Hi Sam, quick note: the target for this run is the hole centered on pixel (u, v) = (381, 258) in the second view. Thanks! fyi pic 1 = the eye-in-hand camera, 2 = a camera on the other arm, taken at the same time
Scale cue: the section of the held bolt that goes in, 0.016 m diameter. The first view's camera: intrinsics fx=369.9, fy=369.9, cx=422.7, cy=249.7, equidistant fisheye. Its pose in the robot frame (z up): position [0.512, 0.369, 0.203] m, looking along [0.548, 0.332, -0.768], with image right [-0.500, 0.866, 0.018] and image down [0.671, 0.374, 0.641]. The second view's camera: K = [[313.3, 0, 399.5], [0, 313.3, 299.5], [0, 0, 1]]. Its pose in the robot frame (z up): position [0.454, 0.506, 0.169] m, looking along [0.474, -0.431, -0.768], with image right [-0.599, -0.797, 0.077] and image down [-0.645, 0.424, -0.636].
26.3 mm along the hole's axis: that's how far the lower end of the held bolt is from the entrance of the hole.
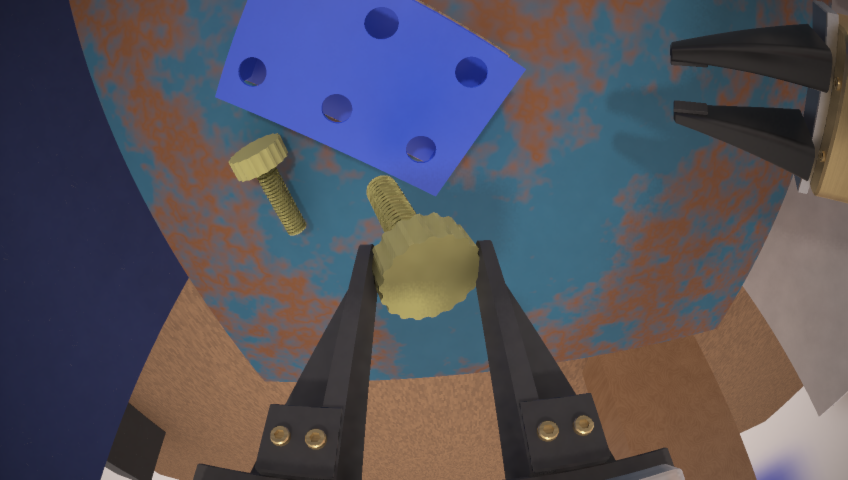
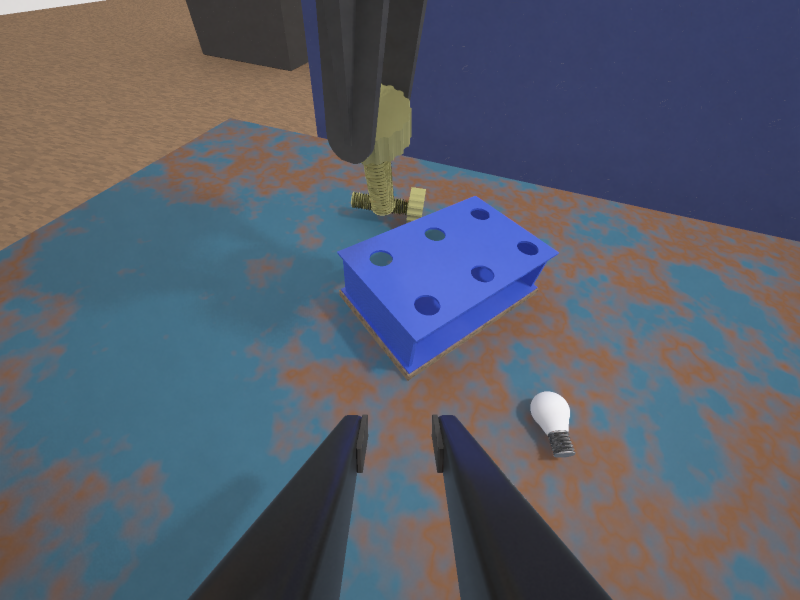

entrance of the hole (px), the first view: [421, 149]
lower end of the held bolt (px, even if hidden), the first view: [381, 189]
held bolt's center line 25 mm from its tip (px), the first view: [396, 215]
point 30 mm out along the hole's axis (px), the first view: [421, 176]
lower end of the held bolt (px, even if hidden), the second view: [382, 206]
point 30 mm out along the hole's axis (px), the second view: [382, 221]
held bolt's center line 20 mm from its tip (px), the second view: [380, 185]
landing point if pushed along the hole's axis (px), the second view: [381, 237]
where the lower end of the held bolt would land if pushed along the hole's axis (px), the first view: [385, 164]
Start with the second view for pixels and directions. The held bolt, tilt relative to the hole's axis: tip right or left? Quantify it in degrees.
6.4° right
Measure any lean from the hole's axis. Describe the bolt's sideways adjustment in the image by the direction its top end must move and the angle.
Right, 6.4°
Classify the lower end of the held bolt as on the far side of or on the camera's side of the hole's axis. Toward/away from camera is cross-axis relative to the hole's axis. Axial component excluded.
far side
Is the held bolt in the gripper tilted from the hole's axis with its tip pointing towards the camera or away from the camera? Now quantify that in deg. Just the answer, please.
18.1° away
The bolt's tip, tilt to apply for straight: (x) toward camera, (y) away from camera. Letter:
x
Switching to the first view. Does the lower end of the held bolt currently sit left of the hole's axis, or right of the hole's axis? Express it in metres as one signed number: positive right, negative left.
-0.019
